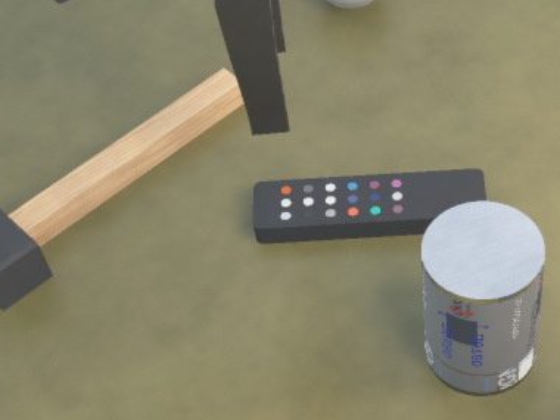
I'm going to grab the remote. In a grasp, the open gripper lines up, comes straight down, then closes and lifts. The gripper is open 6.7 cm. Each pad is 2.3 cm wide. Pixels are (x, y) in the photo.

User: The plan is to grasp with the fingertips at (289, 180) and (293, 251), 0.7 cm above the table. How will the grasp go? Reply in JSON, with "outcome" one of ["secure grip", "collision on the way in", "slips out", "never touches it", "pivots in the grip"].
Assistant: {"outcome": "secure grip"}
